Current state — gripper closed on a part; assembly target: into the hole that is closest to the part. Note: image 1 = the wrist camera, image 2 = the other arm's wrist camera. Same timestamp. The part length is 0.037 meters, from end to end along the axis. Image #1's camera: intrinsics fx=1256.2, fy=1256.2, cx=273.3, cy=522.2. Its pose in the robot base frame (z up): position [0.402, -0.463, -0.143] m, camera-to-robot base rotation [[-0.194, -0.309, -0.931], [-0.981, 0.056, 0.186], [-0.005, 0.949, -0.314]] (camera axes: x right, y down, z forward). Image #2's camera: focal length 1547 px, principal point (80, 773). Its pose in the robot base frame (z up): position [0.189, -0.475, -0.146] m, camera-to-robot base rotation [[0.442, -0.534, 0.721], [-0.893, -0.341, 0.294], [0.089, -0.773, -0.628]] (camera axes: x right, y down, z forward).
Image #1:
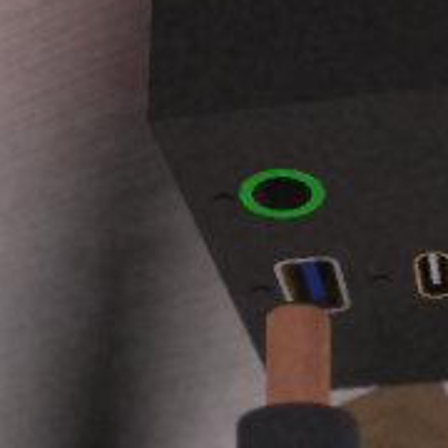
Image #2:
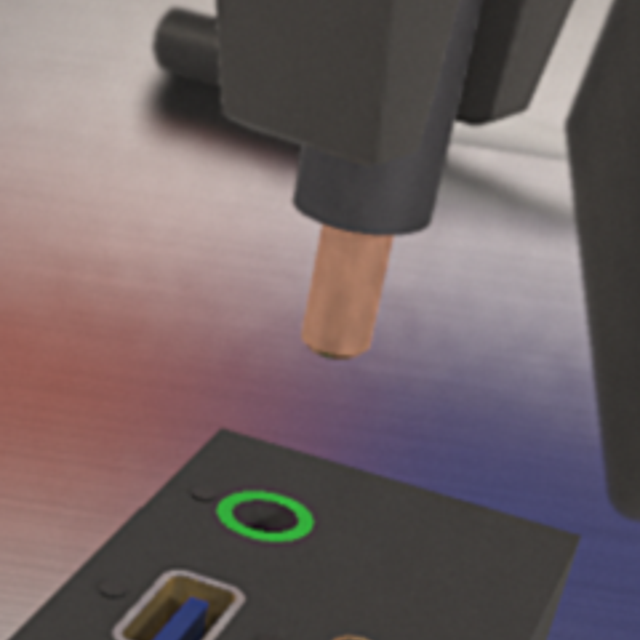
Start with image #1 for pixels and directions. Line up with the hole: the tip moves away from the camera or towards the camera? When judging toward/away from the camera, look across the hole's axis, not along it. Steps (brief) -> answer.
Image #1: tip at (297, 310), hole at (281, 193)
Image #2: tip at (333, 349), hole at (265, 516)
Let g be the gap along the axis, d the offset away from image #1's camera, and s the offset to the right in image #1
s ≈ 1.5 mm
In image #1 it looks 9.9 mm out along the axis: 0.84 g + 0.54 d = 9.9
In image #2 it looks 13.6 mm out along the axis: 0.88 g - 0.43 d - 0.21 s = 13.6
Solving: g = 14.1 mm, d = -3.6 mm
Answer: Away

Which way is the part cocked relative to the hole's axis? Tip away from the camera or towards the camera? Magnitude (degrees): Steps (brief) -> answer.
If it were straight, the part would be seen about 62° from end-on
It's seen about 62° from end-on
Its back end leans 62 - 62 = 0°
Answer: 0°

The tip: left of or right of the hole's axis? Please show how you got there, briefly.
Tip at (297, 310), hole at (281, 193)
Gap along the axis ≈ 14.1 mm
Pushed straight in, it lands at (297, 172)
Its miss has a component of 15.7 px right
Scale that way ≈ 10.78 px/mm
Offset = 15.7 / 10.78 = 1.5 mm
Answer: Right
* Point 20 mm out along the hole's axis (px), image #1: (281, 388)
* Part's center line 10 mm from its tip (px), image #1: (297, 415)
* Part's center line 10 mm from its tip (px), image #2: (359, 223)
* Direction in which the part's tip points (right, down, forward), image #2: [-0.09, 0.77, 0.63]
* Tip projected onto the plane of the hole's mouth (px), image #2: (301, 507)

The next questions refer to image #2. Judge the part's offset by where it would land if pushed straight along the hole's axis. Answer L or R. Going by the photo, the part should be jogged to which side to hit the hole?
L

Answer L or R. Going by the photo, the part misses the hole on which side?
R
